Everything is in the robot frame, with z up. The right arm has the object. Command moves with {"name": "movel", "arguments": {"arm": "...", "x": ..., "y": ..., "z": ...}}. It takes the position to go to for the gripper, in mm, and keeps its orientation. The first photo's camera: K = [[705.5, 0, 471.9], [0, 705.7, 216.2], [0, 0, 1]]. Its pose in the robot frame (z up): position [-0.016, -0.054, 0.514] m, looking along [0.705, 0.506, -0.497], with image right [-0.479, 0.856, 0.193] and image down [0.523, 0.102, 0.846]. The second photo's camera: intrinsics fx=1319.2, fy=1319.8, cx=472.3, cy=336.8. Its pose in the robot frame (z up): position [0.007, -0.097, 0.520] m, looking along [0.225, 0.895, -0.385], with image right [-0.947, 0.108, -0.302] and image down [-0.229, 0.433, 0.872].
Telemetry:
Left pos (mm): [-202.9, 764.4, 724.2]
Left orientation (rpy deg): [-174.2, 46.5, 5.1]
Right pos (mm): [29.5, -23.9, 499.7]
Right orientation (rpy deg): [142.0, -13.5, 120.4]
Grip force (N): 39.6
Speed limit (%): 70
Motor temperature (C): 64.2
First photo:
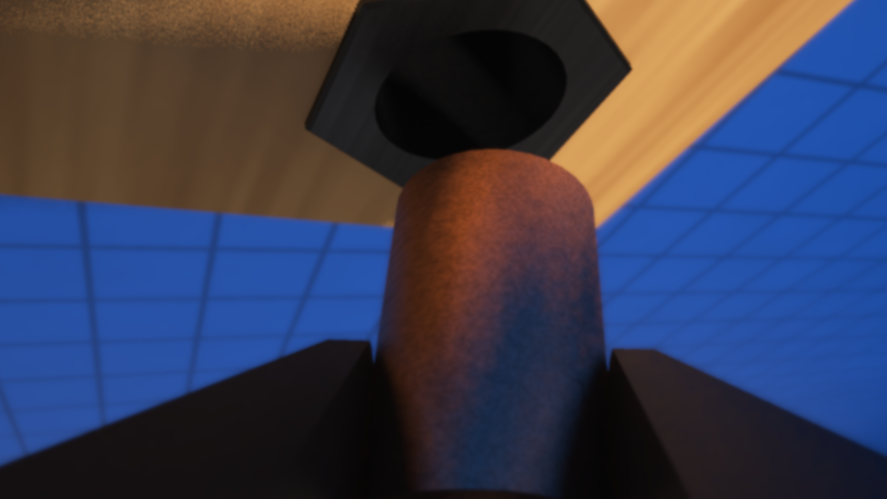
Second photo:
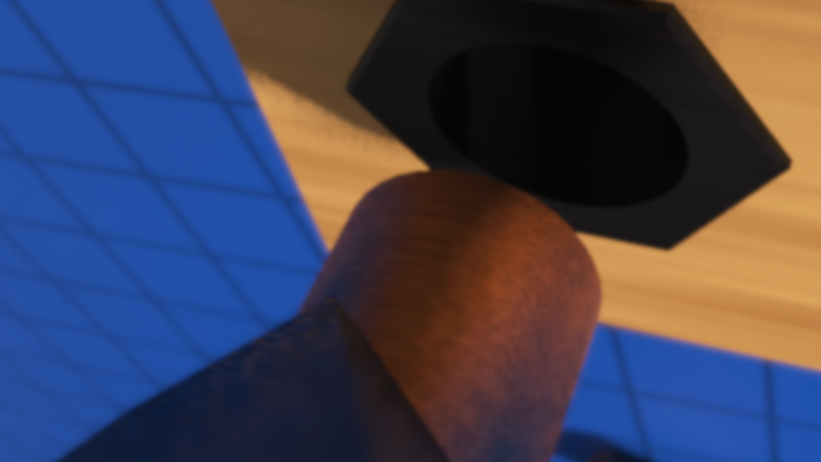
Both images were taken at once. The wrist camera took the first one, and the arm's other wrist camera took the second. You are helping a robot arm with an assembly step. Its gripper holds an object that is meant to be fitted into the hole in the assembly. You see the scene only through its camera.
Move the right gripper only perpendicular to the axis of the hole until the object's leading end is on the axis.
{"name": "movel", "arguments": {"arm": "right", "x": 26.9, "y": -25.2, "z": 499.7}}

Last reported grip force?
39.6 N

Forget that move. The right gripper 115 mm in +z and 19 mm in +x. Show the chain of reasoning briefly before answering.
Now at [29.5, -23.9, 499.7]
Move by [19.0, 0.0, 115.0]
x: 29.5 + 19.0 = 48.5
y: -23.9 + 0.0 = -23.9
z: 499.7 + 115.0 = 614.7
=> {"name": "movel", "arguments": {"arm": "right", "x": 48.5, "y": -23.9, "z": 614.7}}
